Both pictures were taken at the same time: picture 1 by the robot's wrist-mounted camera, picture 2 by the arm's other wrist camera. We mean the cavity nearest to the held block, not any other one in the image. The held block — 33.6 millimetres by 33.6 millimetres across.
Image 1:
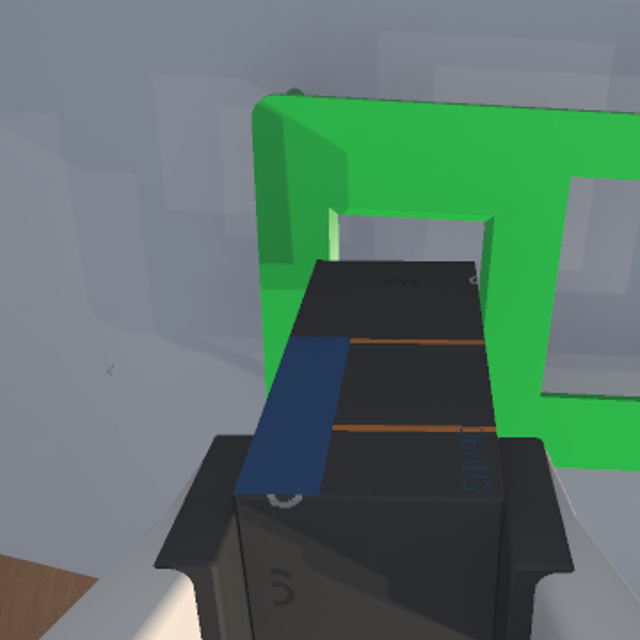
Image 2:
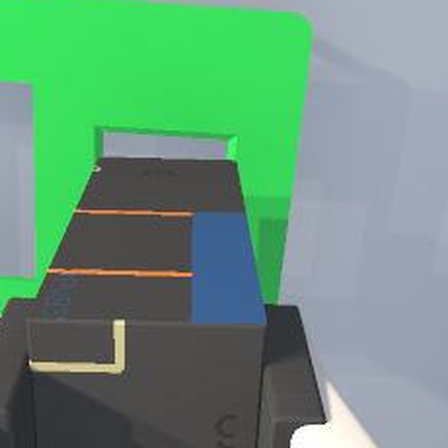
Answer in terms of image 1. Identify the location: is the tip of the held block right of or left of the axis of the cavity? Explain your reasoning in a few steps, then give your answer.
Tip at (396, 330), cavity at (408, 287)
Gap along the axis ≈ 21.1 mm
Pushed straight in, it lands at (400, 291)
Its miss has a component of 8.2 px left
Scale that way ≈ 4.05 px/mm
Offset = 8.2 / 4.05 = 2.0 mm
So: Left
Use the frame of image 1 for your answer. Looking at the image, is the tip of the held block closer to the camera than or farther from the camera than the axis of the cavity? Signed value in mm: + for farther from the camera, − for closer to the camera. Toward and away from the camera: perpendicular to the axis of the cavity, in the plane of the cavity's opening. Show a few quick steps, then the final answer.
Image 1: tip at (396, 330), cavity at (408, 287)
Image 2: tip at (167, 221), cavity at (162, 196)
Let g be the gap along the axis, d the offset away from image 1's camera, and s the offset to the right in image 1
s ≈ -2.0 mm
In image 1 it looks 9.7 mm out along the axis: 0.4 g + 0.91 d + 0.01 s = 9.7
In image 2 it looks 6.0 mm out along the axis: 0.35 g - 0.94 d + 0.03 s = 6.0
Solving: g = 21.1 mm, d = 1.4 mm
So: 1.4
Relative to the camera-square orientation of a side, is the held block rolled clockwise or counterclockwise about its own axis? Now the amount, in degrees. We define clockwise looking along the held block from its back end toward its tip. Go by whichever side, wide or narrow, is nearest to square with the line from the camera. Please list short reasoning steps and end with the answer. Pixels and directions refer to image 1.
Across its tip, its midline runs from (323, 329) to (469, 331)
Square to the camera, that would run from (323, 323) to (469, 337)
So it's rolled about 5° counterclockwise
So: 5 deg counterclockwise
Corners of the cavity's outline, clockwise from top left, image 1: (337, 216), (485, 223), (473, 353), (337, 346)
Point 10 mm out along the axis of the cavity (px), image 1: (407, 304)
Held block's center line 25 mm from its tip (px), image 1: (391, 388)
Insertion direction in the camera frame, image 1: [0.01, -0.46, 0.89]
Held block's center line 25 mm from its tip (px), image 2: (162, 264)
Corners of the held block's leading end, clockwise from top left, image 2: (101, 157), (234, 161), (228, 280), (104, 276)
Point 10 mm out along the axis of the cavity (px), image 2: (160, 209)
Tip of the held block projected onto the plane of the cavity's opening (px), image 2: (169, 193)
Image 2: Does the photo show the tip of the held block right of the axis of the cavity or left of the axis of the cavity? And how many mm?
2.0 mm right
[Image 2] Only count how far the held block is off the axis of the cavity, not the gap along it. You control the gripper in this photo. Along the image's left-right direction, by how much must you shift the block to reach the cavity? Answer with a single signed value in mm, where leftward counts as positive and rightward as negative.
+2.0 mm
